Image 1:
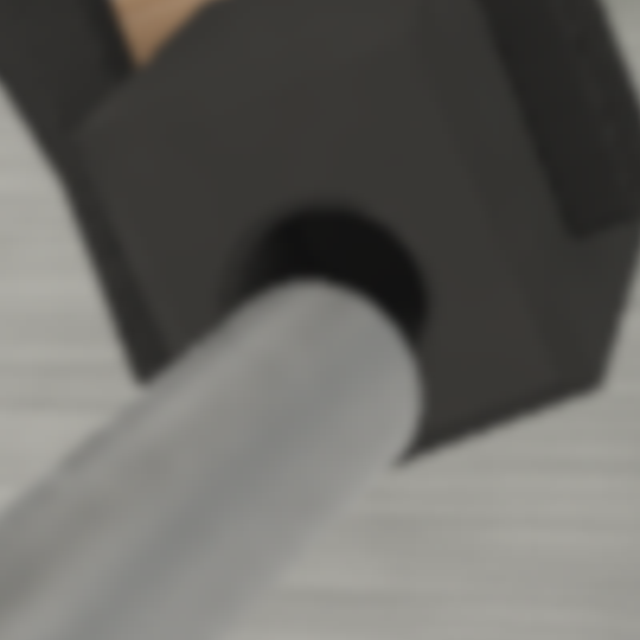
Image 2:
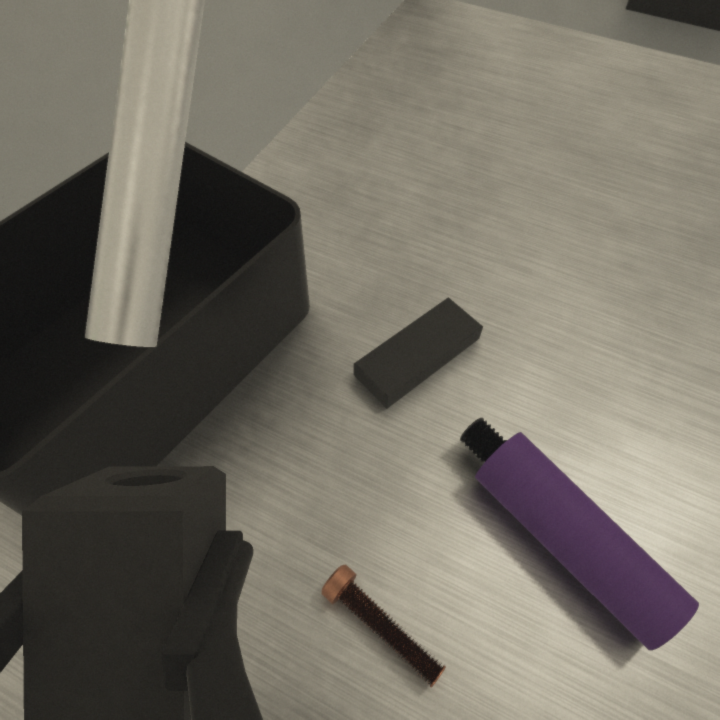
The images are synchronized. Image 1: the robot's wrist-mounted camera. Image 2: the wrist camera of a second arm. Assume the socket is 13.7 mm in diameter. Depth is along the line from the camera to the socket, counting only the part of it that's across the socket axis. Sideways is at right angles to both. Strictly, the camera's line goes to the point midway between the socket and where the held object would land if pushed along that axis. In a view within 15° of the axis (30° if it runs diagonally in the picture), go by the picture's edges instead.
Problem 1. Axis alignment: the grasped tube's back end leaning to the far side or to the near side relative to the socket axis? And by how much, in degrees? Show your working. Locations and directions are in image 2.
If it were straight, the grasped tube would be seen about 91° from end-on
It's seen about 85° from end-on
Its back end leans 91 - 85 = 6° to the near side, so its leading end points to the far side
Answer: 6° to the near side
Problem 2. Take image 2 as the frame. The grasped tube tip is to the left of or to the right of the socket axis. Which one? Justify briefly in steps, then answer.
Leading end at (121, 341), socket at (147, 476)
Gap along the axis ≈ 27.8 mm
Pushed straight in, it lands at (122, 478)
Its miss has a component of 24.9 px left
Scale that way ≈ 5.29 px/mm
Offset = 24.9 / 5.29 = 4.7 mm
Answer: Left
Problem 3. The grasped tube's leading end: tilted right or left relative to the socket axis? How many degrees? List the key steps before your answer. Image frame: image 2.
Leading end at (121, 341)
50 mm back along its center line: (155, 91)
If it were straight, that would be at (119, 93)
The difference has a component of 36.2 px right
At about 5.45 px/mm, that's 36.2 / 5.45 = 6.6 mm
Its back end leans asin(6.6 / 50) = 8° that way, so its leading end points left
Answer: 8° left
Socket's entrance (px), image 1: (329, 305)
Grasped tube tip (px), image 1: (317, 387)
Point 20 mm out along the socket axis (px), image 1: (279, 391)
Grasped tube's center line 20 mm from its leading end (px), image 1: (201, 494)
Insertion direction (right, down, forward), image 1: [0.16, -0.23, 0.96]
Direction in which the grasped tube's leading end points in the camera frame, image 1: [0.33, -0.24, 0.91]
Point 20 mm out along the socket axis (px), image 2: (146, 379)
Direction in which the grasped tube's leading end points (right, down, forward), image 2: [-0.16, 0.99, 0.06]
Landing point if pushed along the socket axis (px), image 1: (382, 267)
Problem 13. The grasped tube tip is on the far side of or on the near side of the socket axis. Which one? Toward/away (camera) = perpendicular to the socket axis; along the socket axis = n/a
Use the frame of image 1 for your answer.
Near side
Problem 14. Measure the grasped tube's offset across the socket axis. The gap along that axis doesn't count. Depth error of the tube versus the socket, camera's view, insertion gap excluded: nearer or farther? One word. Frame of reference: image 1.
nearer
